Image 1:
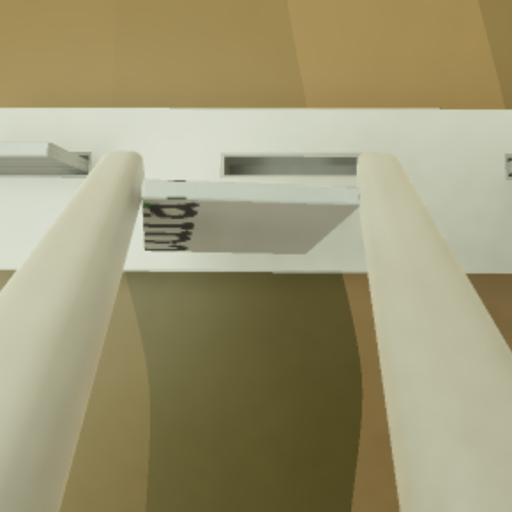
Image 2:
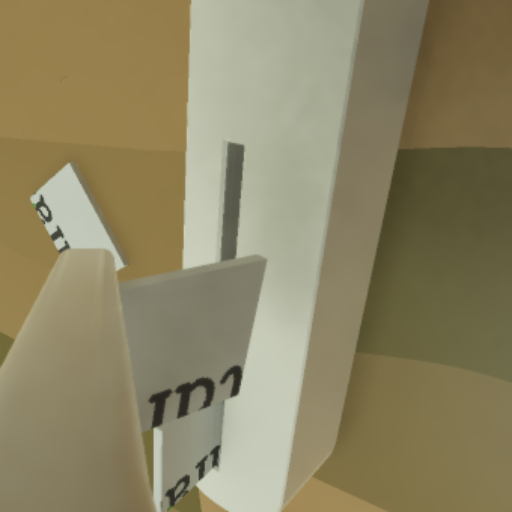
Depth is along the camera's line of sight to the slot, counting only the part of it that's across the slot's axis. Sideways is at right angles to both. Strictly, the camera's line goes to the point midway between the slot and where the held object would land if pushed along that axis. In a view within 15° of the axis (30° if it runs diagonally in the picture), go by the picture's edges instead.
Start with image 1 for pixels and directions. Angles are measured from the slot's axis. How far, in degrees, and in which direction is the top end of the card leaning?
10° to the right
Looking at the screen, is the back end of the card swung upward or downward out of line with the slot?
upward
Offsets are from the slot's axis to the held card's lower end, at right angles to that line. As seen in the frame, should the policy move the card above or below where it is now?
Above
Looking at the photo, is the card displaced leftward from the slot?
Yes
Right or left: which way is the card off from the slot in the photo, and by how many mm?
Left, 11.0 mm
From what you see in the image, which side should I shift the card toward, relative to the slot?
The right
